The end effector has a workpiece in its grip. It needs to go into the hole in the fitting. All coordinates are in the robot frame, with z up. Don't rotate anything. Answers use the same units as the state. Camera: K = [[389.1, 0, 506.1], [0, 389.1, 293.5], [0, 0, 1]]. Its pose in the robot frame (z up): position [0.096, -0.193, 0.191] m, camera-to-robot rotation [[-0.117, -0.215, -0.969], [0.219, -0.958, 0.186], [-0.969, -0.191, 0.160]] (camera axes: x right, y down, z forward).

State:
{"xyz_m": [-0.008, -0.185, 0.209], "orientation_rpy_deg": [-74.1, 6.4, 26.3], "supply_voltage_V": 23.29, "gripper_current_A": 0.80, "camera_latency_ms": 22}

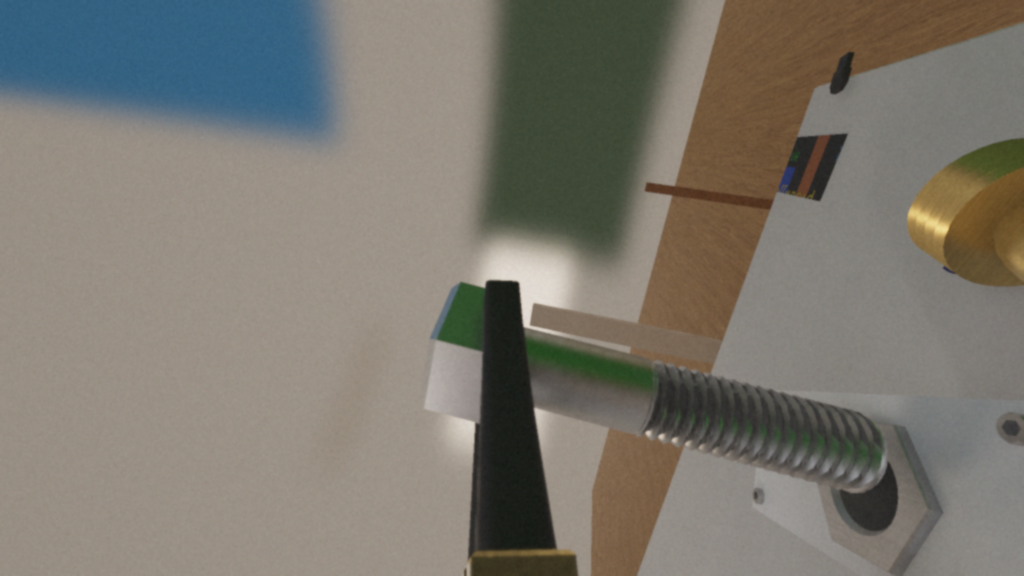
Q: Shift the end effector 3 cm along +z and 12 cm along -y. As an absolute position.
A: [-0.008, -0.305, 0.239]
